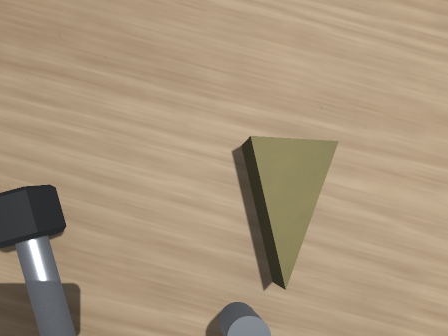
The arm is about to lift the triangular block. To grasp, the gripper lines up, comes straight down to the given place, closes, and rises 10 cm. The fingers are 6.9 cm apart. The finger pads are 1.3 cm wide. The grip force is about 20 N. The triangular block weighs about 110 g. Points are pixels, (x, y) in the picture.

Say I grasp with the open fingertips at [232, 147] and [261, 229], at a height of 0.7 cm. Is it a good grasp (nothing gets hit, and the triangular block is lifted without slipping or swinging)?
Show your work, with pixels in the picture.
Way in: a finger hits the triangular block at [272, 231].
Answer: No
